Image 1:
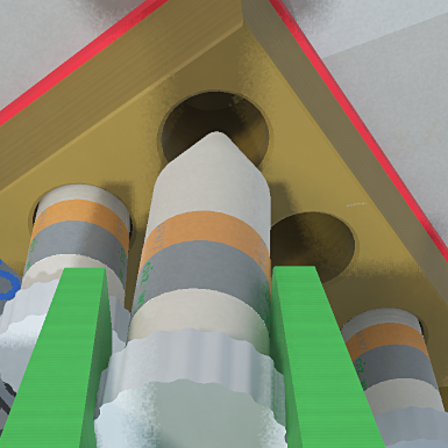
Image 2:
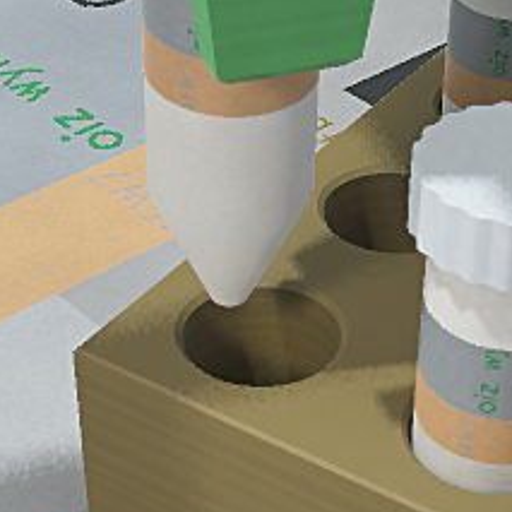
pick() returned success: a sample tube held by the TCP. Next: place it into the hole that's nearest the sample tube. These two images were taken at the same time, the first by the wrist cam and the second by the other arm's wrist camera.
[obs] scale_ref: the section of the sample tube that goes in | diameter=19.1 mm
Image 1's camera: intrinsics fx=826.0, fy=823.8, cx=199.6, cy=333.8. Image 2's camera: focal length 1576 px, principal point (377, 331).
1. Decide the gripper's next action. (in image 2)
Tilt the sample tube's tail end 4 degrees away from the camera, pivoting on its leading end. Shift the sample tube 4 mm right and 1 mm away from the camera. Then guide it straight in.
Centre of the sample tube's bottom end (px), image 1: (216, 143)
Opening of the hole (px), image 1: (215, 143)
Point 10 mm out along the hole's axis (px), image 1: (216, 173)
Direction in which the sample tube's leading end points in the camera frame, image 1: [0.06, -0.70, 0.71]
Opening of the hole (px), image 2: (261, 329)
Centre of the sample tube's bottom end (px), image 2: (229, 293)
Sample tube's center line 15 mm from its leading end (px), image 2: (230, 197)
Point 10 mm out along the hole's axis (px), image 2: (261, 266)
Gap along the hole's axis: 7 mm
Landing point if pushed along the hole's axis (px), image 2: (230, 336)
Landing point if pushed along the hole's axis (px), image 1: (215, 123)
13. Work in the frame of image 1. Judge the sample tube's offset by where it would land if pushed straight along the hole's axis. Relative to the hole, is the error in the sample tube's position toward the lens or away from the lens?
Toward the lens
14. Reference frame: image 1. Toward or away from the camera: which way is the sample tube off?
Toward the camera
